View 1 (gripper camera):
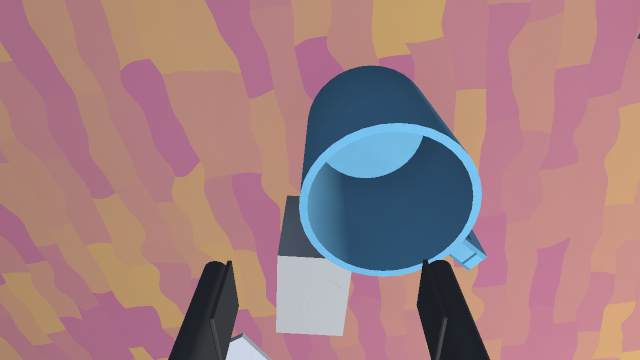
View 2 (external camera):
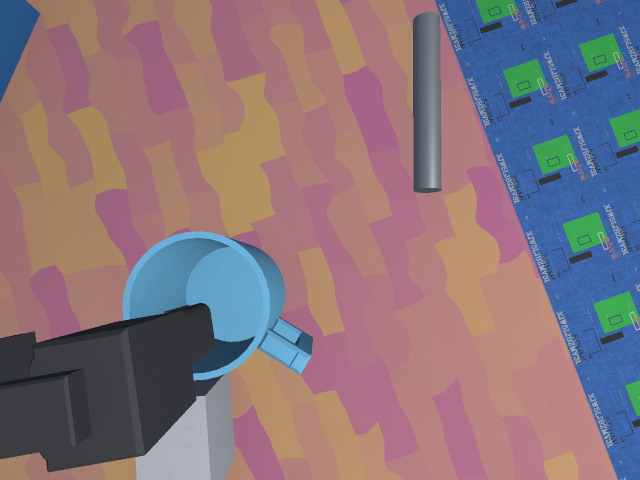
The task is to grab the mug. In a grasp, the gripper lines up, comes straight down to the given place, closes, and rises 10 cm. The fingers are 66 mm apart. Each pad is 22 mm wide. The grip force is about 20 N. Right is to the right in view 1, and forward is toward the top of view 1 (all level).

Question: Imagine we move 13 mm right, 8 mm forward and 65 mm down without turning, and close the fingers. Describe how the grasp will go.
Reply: It's held firmly, and lifts cleanly.

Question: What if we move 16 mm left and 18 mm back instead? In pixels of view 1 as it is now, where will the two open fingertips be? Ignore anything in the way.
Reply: (197, 318) and (370, 317)

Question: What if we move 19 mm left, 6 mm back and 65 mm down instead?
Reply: (224, 201) and (353, 200)
